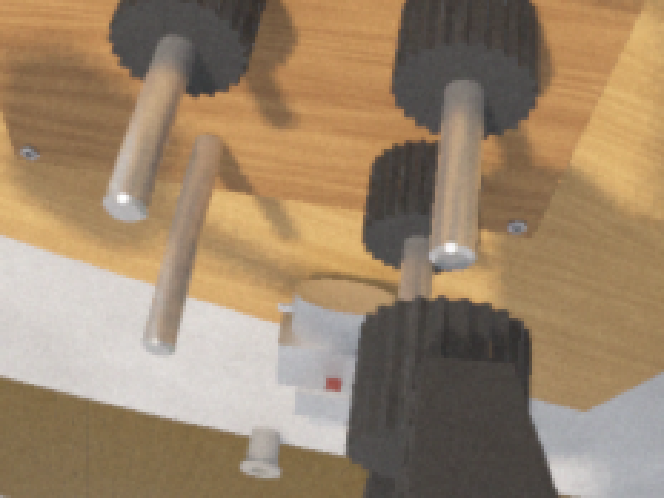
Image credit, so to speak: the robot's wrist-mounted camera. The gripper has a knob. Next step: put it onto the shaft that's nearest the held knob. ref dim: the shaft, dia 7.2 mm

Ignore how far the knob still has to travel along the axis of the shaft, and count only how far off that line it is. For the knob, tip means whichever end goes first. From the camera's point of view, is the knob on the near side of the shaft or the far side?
The far side.
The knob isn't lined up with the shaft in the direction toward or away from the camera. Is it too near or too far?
Too far
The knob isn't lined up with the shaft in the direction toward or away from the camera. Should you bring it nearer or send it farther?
Nearer
